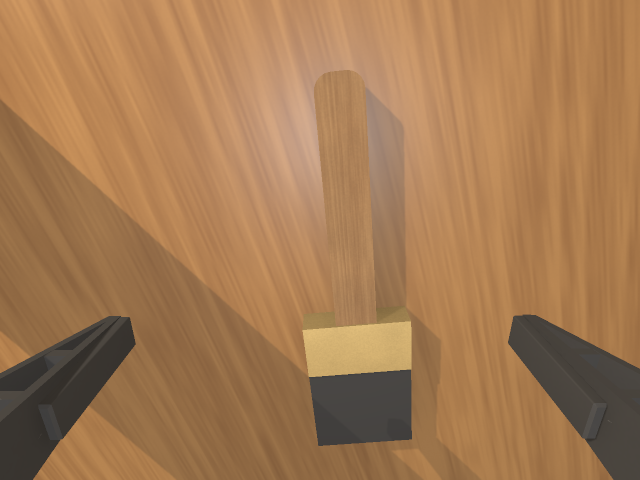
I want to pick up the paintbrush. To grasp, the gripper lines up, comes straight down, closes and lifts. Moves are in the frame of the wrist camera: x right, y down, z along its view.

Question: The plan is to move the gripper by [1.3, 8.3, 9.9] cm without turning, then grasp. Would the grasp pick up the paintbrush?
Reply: No.

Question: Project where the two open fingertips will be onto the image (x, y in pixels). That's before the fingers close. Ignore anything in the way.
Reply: [254, 441] and [435, 440]
